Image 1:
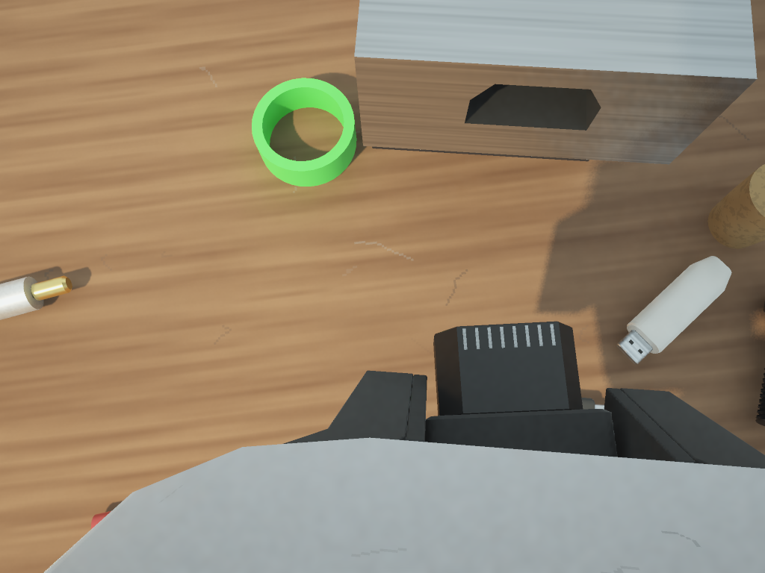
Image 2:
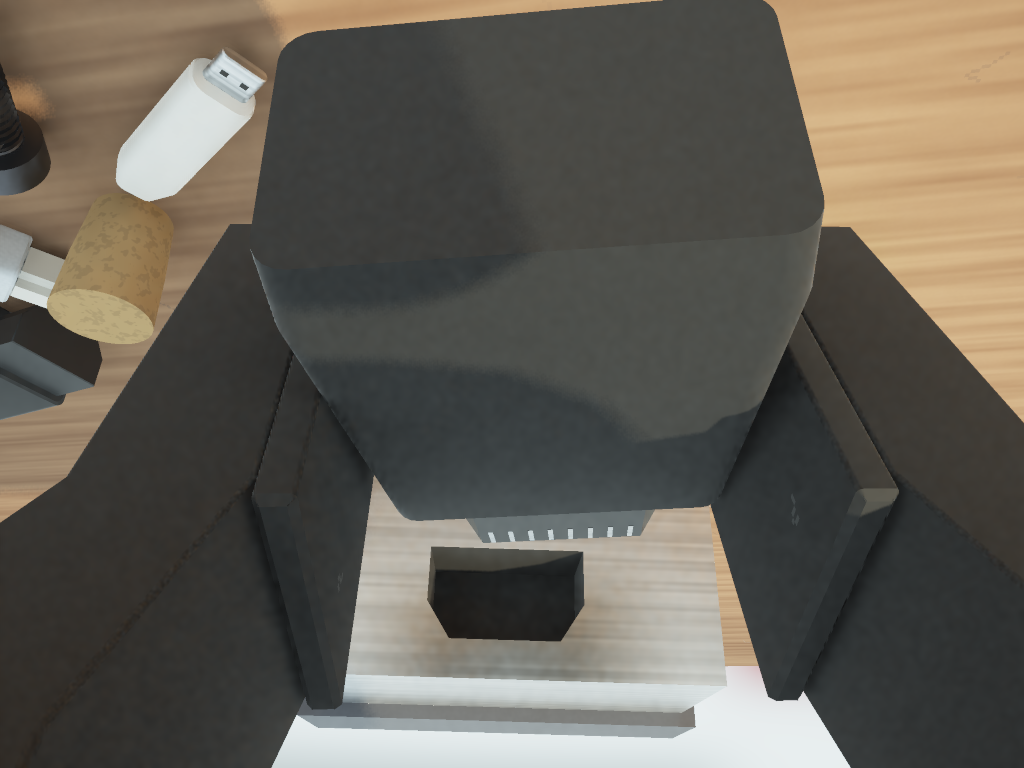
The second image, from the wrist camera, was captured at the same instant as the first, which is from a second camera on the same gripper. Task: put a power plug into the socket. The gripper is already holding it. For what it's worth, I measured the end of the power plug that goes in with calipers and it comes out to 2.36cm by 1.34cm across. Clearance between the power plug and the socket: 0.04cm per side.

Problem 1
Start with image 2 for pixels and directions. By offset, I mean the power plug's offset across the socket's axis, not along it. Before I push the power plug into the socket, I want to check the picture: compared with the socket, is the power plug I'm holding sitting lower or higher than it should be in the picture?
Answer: higher
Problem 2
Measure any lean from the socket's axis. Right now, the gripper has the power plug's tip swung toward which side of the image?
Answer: Right
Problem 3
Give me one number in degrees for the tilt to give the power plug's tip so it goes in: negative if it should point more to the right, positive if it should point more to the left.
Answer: +6.6°
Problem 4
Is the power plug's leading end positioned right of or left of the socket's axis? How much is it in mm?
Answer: 4.6 mm right
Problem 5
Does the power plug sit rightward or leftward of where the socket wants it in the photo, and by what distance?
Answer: Rightward, 4.6 mm
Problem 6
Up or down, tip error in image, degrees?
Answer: Up 1.8°
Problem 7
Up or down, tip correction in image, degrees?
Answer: Down 1.8°
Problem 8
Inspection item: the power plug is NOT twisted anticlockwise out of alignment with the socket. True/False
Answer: False
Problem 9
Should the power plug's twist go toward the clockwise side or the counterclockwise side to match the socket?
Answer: clockwise
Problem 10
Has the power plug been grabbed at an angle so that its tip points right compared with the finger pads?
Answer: Yes
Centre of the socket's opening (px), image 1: [533, 108]
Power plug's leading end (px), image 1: [501, 331]
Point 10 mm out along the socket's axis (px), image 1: [532, 156]
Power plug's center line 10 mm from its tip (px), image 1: [507, 389]
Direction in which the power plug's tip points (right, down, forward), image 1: [-0.04, -0.96, 0.27]
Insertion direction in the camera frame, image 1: [0.07, -0.97, 0.23]
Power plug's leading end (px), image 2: [558, 480]
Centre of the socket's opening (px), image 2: [506, 593]
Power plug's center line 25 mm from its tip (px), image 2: [548, 371]
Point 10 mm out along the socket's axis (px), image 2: [507, 575]
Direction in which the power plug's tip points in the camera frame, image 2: [0.08, 0.45, 0.89]
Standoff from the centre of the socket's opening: 43.0 mm
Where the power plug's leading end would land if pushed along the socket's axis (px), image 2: [535, 585]
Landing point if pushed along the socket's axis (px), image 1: [507, 110]
